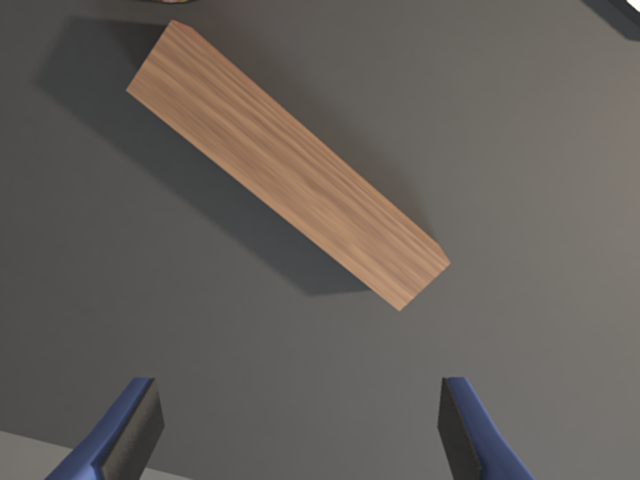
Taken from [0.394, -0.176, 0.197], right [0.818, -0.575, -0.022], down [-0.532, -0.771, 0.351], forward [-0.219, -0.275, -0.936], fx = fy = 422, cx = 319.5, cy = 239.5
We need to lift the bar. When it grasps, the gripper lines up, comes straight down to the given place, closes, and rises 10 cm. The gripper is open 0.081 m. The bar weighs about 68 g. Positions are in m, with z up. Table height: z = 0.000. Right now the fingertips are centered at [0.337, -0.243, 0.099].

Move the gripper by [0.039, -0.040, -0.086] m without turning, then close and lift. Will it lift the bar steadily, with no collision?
No

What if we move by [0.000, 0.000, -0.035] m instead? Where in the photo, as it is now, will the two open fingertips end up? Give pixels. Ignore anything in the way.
[196, 335] and [416, 334]

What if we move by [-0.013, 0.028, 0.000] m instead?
[59, 358] and [346, 357]

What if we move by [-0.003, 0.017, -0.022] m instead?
[142, 325] and [387, 324]

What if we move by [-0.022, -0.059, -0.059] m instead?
[257, 417] and [429, 417]

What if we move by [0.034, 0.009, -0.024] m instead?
[246, 284] and [500, 282]

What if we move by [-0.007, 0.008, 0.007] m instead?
[113, 411] and [408, 412]
